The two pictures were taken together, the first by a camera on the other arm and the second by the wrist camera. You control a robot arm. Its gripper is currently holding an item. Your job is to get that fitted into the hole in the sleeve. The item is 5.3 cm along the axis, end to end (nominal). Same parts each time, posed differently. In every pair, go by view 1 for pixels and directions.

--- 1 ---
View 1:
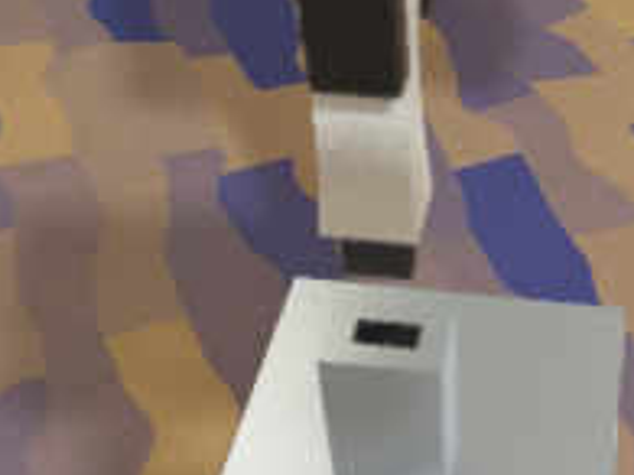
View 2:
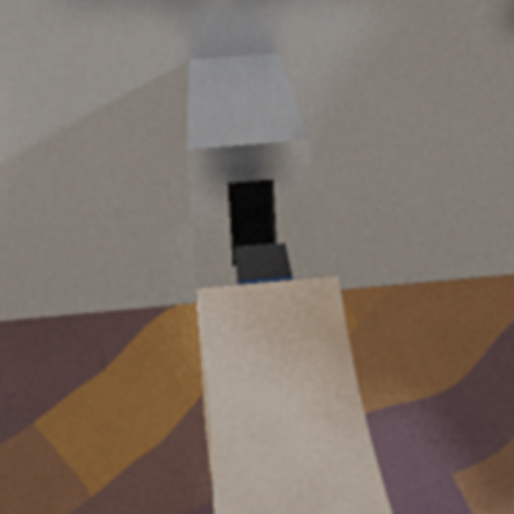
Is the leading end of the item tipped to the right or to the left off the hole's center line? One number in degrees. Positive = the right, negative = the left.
0
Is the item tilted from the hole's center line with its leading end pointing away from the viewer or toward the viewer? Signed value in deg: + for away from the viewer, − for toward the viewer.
0
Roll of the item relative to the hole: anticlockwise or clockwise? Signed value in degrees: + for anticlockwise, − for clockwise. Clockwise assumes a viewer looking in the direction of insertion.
0

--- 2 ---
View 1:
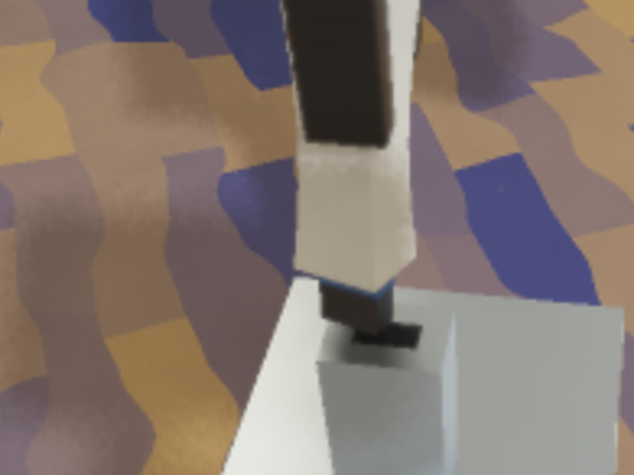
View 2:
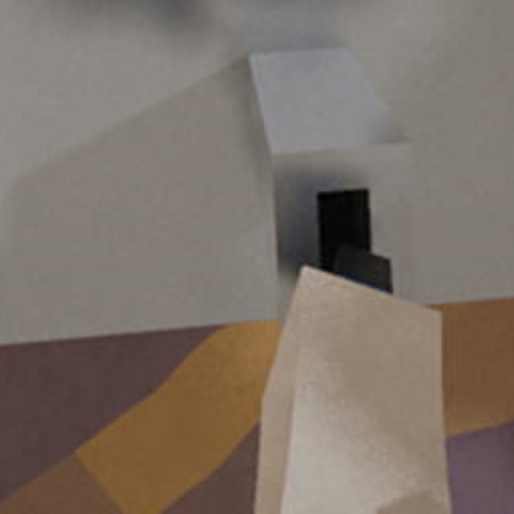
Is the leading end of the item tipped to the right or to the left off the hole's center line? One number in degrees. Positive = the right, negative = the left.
-4
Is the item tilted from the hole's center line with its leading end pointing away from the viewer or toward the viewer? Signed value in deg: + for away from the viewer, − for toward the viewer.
-11
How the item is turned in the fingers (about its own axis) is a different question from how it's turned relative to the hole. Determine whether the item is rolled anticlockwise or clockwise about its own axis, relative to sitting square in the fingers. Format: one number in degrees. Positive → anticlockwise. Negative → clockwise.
-19
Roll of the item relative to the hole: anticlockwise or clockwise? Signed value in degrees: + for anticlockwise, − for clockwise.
-19

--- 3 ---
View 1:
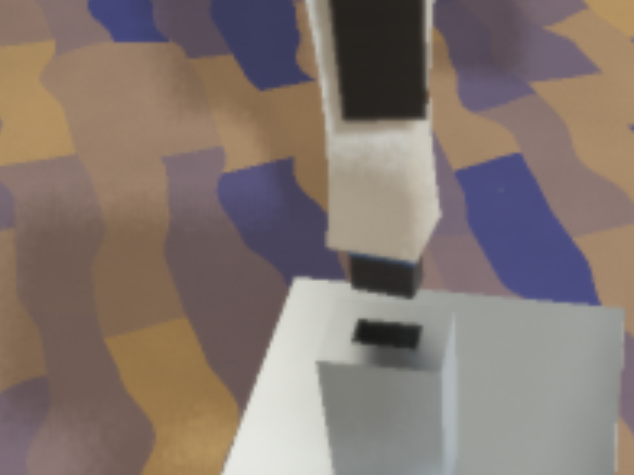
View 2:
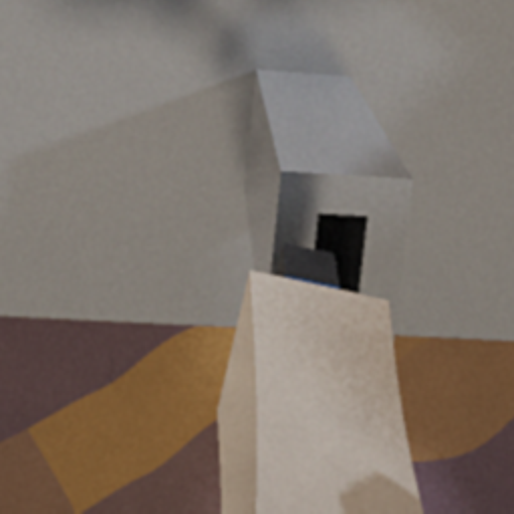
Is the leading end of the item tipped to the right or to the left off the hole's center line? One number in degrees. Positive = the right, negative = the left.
-1
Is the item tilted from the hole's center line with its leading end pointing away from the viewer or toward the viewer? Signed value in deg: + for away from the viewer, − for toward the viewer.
-5
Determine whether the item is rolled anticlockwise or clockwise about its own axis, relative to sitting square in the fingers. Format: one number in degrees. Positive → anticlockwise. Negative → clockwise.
-16
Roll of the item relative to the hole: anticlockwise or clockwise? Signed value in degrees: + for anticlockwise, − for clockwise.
-7

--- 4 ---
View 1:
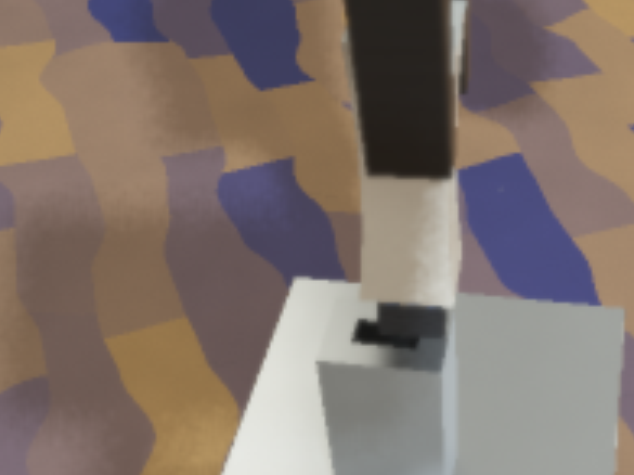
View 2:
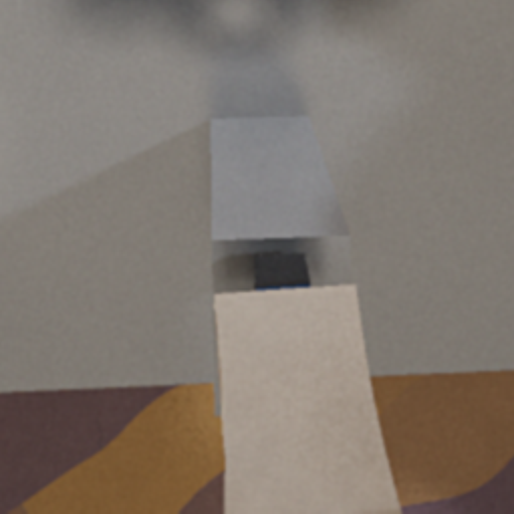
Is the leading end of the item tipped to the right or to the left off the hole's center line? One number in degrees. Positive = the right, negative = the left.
-1
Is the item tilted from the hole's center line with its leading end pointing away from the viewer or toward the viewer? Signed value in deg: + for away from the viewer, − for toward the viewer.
-1
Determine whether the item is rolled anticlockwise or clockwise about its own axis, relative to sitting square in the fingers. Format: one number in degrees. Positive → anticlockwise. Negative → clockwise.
0
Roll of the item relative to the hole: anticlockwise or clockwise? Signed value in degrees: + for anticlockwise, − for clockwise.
+3

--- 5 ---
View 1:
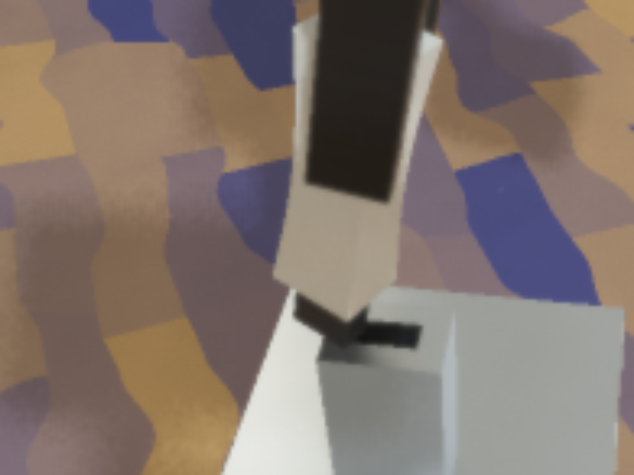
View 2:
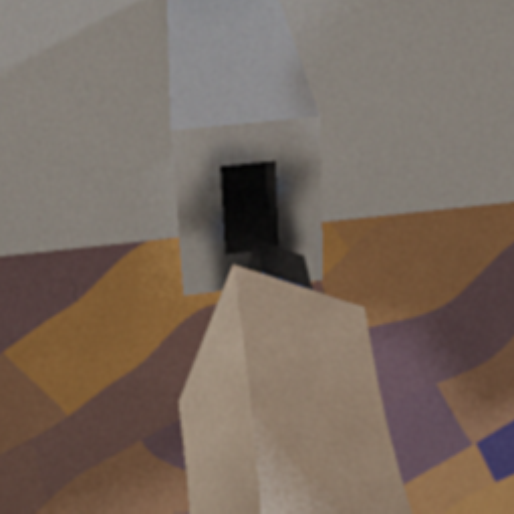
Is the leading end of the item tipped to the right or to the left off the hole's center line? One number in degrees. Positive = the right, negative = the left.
-11
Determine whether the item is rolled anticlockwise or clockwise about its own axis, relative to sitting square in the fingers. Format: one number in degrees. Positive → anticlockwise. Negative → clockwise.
-24
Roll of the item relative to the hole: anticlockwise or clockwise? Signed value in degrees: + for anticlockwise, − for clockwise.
-24
